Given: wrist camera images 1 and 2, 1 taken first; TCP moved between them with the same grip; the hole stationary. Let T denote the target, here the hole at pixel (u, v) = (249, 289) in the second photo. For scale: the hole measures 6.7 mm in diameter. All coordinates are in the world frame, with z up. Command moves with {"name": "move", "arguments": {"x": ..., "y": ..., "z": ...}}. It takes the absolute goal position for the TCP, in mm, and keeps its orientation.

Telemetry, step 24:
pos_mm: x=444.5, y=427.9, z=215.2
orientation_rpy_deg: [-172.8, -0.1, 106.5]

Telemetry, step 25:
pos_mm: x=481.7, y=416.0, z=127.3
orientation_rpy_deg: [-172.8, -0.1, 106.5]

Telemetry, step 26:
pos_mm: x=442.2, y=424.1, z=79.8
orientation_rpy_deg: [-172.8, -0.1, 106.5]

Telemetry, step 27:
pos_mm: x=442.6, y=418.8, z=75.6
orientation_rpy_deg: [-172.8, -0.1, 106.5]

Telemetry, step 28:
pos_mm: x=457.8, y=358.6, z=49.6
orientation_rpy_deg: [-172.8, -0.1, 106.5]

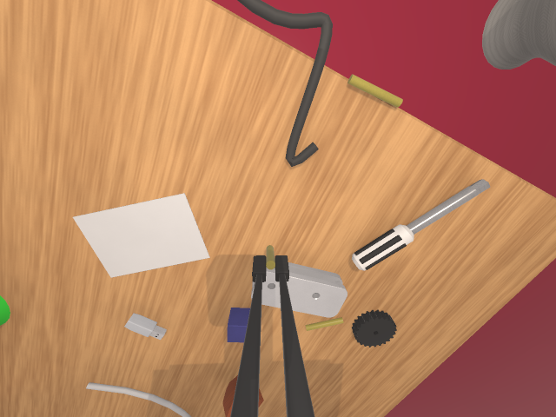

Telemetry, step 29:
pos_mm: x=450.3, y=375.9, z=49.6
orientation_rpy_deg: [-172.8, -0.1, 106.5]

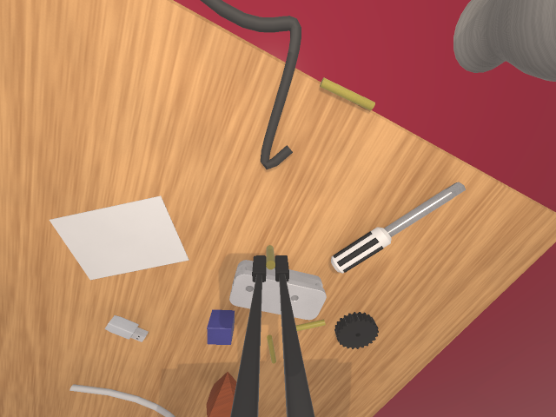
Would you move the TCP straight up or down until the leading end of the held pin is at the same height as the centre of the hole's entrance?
{"name": "move", "arguments": {"x": 450.3, "y": 375.9, "z": 48.5}}
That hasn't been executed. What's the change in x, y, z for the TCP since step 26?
x=8.1, y=-48.2, z=-30.2
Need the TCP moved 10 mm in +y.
{"name": "move", "arguments": {"x": 450.3, "y": 385.9, "z": 49.6}}
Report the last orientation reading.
[-172.8, -0.1, 106.5]
